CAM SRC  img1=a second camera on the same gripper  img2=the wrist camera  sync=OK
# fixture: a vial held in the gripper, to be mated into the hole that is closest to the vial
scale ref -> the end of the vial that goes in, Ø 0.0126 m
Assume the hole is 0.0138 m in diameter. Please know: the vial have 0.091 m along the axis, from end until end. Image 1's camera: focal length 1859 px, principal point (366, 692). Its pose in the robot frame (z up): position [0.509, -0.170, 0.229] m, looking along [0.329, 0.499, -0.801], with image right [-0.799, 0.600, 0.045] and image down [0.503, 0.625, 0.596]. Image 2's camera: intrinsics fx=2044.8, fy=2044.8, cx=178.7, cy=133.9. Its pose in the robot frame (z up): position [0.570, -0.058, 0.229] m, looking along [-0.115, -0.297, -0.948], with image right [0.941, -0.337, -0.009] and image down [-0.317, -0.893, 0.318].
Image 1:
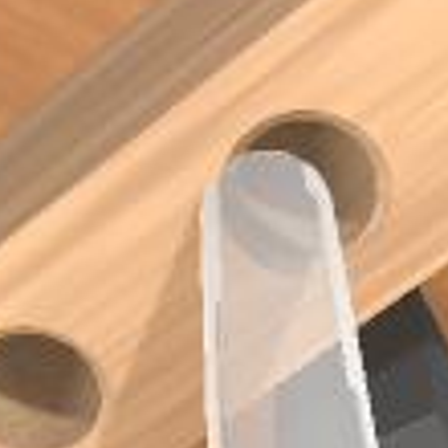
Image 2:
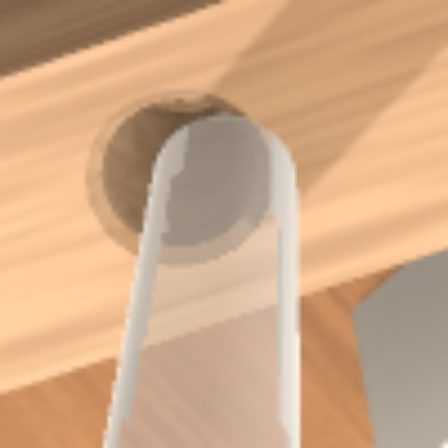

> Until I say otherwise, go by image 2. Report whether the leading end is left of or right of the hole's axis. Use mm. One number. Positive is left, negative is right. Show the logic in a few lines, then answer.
Leading end at (224, 179), hole at (179, 179)
Gap along the axis ≈ 0.4 mm
Pushed straight in, it lands at (224, 178)
Its miss has a component of 45.2 px right
Scale that way ≈ 11.39 px/mm
Offset = 45.2 / 11.39 = 4.0 mm
=> -4.0
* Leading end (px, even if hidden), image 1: (266, 211)
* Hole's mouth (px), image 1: (305, 196)
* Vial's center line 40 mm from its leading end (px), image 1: (287, 405)
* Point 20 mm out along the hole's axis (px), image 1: (310, 284)
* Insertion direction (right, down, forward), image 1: [-0.05, -0.60, 0.80]
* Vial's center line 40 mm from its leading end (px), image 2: (208, 375)
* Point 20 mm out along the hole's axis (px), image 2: (177, 265)
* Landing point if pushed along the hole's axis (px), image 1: (266, 209)
